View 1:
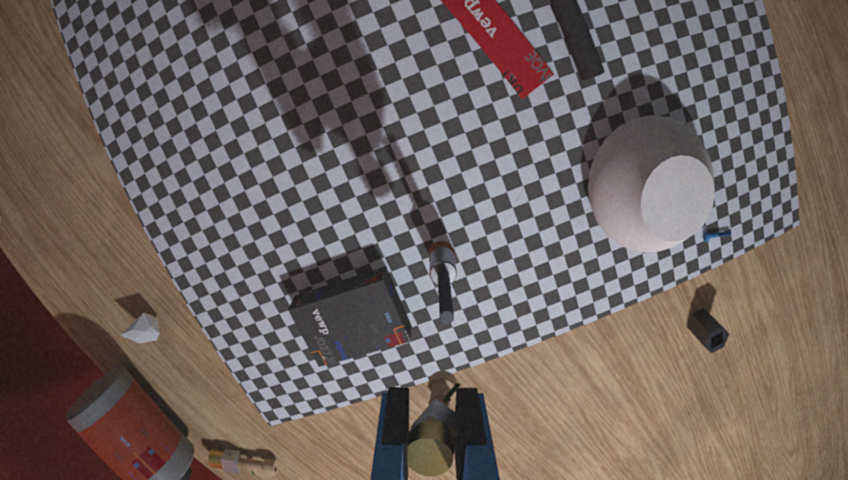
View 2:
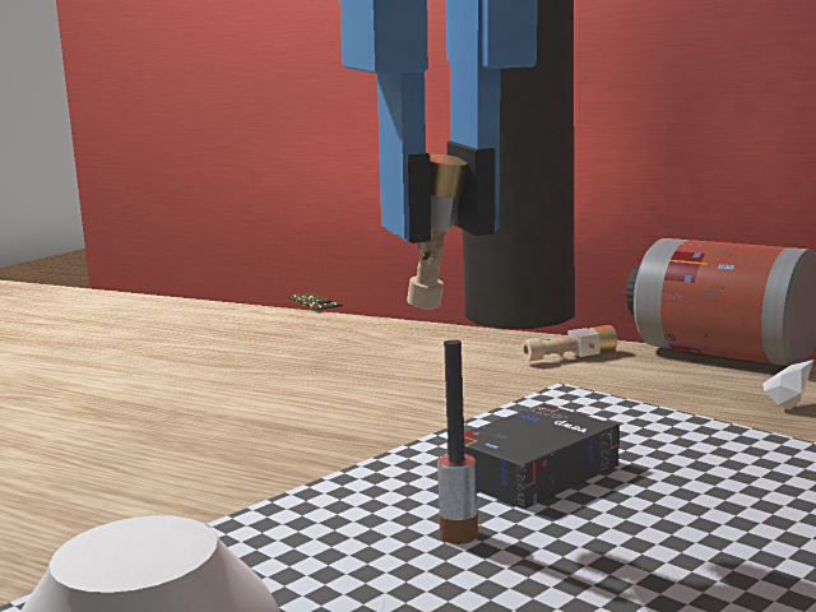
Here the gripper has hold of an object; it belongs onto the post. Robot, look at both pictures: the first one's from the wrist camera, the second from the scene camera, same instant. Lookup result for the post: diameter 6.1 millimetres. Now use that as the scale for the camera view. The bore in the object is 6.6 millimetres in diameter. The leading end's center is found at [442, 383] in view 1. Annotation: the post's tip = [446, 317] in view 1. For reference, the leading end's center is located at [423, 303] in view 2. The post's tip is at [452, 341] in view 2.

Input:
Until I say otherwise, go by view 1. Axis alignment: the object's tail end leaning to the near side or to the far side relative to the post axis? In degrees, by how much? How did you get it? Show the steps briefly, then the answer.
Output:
Leading end at [442, 383]
50 mm back along its center line: [430, 449]
If it were straight, that would be at [447, 469]
The difference has a component of 18.3 px to the near side
At about 1.9 px/mm, that's 18.3 / 1.9 = 9.6 mm
Its tail end leans asin(9.6 / 50) = 11° that way, so its leading end points to the far side
So: near side, 11°
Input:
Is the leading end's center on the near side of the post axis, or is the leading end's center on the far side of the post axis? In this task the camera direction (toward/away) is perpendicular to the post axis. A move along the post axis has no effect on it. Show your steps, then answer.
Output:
View 1: leading end at [442, 383], post at [446, 317]
View 2: leading end at [423, 303], post at [452, 341]
Let g be the gap along the axis, d the offset away from view 1's camera, and s the offset to the right in view 1
s ≈ -3.4 mm
In view 1 it looks 28.4 mm out along the axis: 0.5 g + 0.87 d + 0.02 s = 28.4
In view 2 it looks 14.9 mm out along the axis: 0.96 g + 0.24 d - 0.13 s = 14.9
Solving: g = 8.0 mm, d = 28.1 mm
So: far side
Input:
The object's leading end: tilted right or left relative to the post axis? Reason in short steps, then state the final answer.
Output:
Leading end at [442, 383]
50 mm back along its center line: [430, 449]
If it were straight, that would be at [447, 469]
The difference has a component of 15.0 px left
At about 2.94 px/mm, that's 15.0 / 2.94 = 5.1 mm
Its tail end leans asin(5.1 / 50) = 6° that way, so its leading end points right
So: right
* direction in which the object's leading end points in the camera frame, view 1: [0.12, -0.16, 0.98]
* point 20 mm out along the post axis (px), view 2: [450, 286]
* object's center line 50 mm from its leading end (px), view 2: [443, 173]
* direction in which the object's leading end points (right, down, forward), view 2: [-0.13, 0.93, 0.35]
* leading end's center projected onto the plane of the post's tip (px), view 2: [424, 324]
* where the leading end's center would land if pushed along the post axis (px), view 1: [442, 372]
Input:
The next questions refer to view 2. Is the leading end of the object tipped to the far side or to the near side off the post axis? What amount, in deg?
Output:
far side, 7°
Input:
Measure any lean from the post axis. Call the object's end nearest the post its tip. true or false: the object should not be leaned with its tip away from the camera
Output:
true
